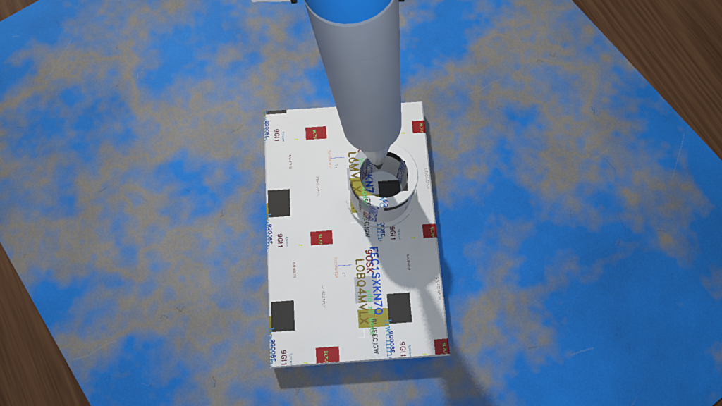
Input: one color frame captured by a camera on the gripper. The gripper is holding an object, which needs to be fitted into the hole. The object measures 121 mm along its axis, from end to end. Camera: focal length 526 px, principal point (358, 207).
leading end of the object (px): (378, 167)
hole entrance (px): (383, 174)
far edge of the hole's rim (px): (387, 151)
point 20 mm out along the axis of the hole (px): (386, 157)
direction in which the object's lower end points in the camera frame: [0.09, 0.24, 0.97]
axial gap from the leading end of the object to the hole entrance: 6.9 mm
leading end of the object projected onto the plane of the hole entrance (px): (378, 172)
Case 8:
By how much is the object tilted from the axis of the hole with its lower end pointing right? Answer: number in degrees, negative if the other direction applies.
5
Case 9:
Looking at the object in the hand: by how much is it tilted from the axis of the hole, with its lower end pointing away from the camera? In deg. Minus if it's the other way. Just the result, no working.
1
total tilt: 5°
